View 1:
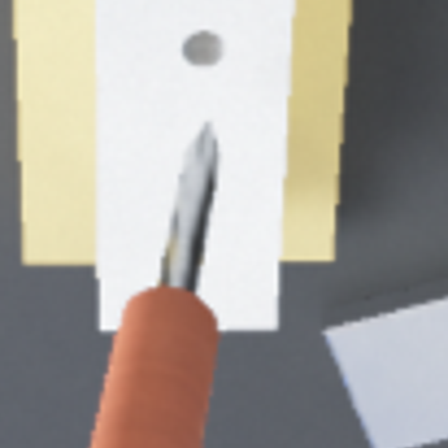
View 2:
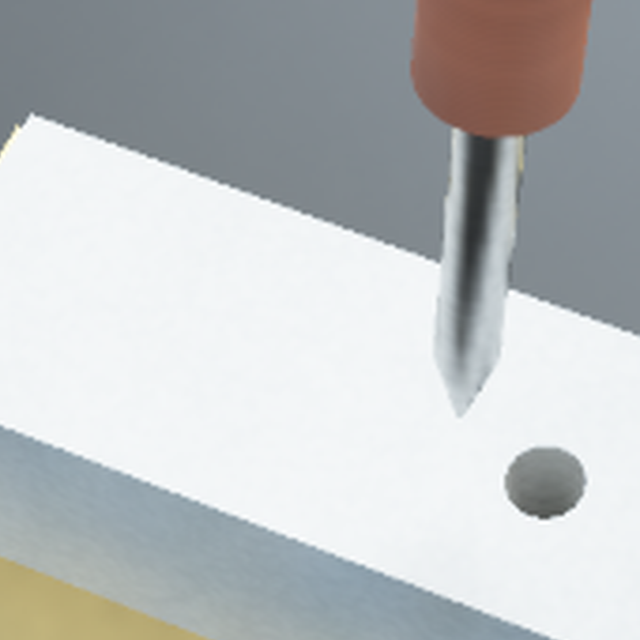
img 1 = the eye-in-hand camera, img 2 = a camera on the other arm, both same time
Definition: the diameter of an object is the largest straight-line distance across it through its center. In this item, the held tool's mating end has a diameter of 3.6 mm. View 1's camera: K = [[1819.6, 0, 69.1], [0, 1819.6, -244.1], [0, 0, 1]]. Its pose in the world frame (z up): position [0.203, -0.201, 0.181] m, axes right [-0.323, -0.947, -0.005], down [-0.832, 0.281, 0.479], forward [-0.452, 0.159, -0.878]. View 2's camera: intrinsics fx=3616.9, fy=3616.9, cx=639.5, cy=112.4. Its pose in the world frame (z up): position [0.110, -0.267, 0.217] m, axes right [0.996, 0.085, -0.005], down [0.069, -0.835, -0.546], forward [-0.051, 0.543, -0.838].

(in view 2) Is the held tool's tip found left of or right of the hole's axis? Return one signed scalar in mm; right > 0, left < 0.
-4.3

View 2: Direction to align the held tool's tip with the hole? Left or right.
right

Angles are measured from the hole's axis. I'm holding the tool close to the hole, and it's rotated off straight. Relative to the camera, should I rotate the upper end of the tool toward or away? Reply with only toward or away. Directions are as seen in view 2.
toward

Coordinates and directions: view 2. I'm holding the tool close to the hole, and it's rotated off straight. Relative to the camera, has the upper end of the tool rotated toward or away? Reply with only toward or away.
away

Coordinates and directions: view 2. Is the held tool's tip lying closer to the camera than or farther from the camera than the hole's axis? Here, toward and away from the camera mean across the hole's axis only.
farther

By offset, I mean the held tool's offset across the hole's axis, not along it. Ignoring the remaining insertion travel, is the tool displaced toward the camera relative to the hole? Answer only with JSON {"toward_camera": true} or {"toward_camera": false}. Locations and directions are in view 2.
{"toward_camera": false}

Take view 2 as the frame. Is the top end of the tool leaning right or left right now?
Right

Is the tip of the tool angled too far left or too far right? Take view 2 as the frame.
Too far left
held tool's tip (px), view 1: (209, 121)
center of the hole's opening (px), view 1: (203, 49)
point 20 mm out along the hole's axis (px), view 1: (217, 193)
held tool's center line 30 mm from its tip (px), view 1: (165, 350)
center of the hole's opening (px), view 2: (545, 481)
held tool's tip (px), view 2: (459, 414)
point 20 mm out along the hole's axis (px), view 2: (534, 296)
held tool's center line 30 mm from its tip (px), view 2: (500, 31)
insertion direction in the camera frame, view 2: [0.00, 0.55, 0.84]
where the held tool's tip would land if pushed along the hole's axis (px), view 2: (464, 457)
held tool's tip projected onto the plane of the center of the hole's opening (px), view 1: (206, 88)

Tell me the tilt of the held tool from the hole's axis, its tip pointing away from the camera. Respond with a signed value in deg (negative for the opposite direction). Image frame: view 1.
3

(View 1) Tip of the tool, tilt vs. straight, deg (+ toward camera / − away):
-3°
